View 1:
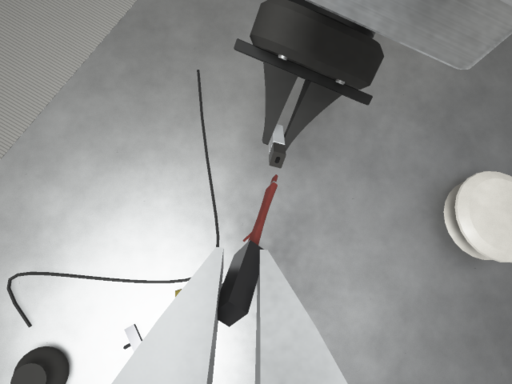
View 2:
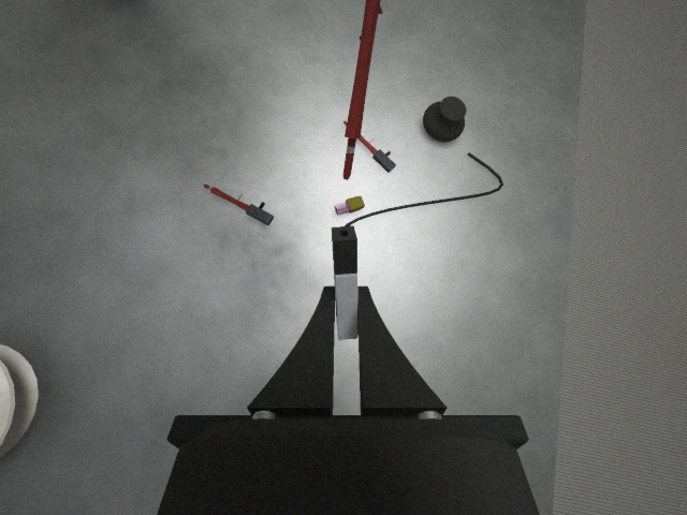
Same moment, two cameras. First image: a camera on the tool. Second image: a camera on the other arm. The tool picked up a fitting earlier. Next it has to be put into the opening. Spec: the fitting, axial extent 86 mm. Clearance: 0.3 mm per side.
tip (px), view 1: (275, 176)
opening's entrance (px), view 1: (277, 160)
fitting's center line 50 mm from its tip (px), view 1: (253, 240)
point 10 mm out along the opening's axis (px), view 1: (278, 168)
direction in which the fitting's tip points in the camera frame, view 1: [0.22, -0.56, 0.80]
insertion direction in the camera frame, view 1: [0.02, -0.55, 0.83]
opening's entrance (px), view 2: (343, 233)
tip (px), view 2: (346, 179)
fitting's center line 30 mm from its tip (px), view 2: (364, 56)
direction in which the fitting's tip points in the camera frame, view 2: [-0.15, 0.89, 0.43]
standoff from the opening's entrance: 16.8 mm
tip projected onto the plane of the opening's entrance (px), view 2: (347, 231)
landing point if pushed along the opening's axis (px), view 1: (274, 161)
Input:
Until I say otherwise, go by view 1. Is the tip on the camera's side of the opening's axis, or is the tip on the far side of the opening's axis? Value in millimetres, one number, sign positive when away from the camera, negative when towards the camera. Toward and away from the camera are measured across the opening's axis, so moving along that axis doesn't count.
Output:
0.6
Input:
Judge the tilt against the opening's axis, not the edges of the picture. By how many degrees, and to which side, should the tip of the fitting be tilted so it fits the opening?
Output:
12° to the left
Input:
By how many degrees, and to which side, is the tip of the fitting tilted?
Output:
12° to the right
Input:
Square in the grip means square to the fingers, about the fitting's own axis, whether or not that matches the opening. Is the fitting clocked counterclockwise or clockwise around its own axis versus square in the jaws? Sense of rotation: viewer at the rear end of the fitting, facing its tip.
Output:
clockwise
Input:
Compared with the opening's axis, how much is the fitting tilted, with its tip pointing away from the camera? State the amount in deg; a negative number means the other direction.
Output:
-1
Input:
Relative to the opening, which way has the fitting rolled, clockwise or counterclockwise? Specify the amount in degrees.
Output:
Hard to tell from this view: somewhere between 24° clockwise and 10° counterclockwise. I'd look again from closer, or from another side.
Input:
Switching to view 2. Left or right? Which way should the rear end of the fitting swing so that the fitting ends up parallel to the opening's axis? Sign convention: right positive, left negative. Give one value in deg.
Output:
-10
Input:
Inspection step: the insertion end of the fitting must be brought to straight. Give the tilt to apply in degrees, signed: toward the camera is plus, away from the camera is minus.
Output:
-6°
